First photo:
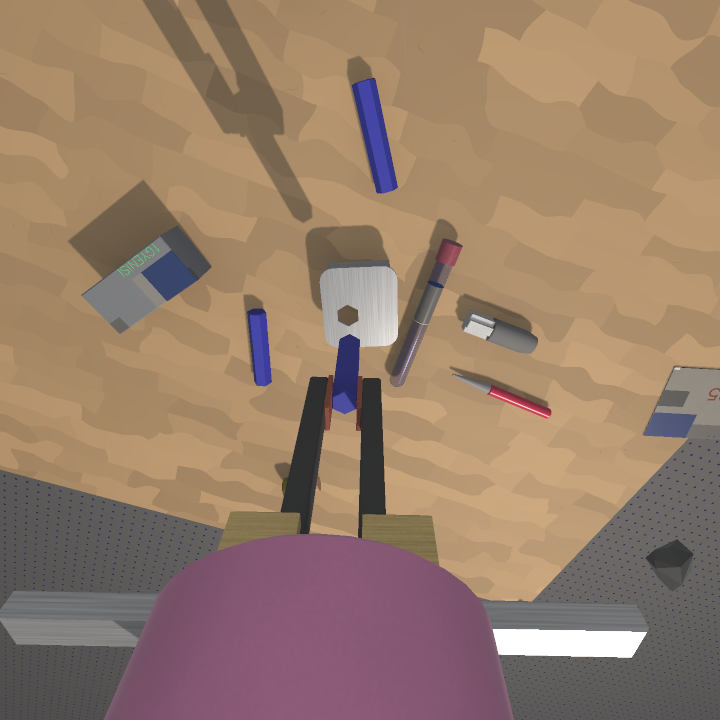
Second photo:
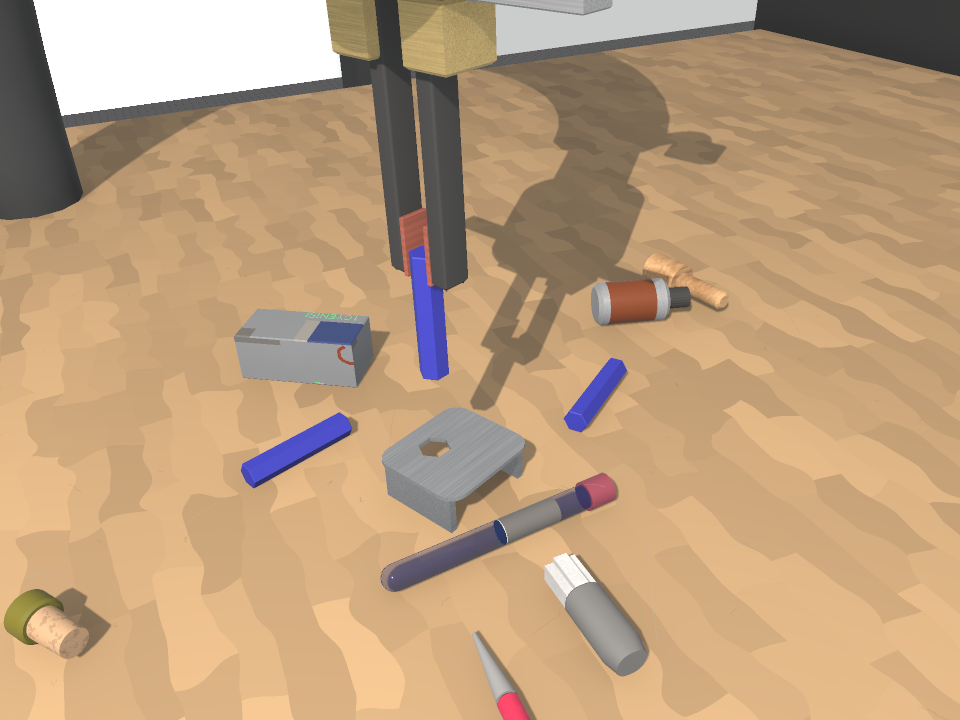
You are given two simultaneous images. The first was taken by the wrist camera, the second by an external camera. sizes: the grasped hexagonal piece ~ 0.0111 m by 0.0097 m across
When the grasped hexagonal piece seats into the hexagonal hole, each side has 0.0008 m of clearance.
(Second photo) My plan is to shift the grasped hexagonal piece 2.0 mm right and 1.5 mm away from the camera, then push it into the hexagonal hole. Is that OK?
No. That move goes the wrong way. Roll the grasped hexagonal piece 4° counterclockwise, as seen from its tail end. Move the grasped hexagonal piece 2.0 mm left and 1.5 mm away from the camera. Then push it straight in.
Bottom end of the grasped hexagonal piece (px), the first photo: (349, 344)
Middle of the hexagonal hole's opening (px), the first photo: (347, 315)
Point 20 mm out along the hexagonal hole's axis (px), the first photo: (346, 331)
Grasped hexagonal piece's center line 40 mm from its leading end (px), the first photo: (345, 390)
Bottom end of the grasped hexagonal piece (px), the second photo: (434, 373)
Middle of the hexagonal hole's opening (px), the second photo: (434, 447)
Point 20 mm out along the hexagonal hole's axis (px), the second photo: (431, 405)
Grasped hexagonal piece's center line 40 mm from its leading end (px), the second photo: (426, 274)
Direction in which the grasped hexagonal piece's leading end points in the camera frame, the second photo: [0.04, 0.84, 0.55]
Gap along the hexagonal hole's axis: 35.3 mm
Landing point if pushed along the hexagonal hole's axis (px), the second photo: (439, 449)
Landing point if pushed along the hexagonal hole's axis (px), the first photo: (352, 314)
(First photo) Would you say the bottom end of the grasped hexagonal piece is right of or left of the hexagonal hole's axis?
Right
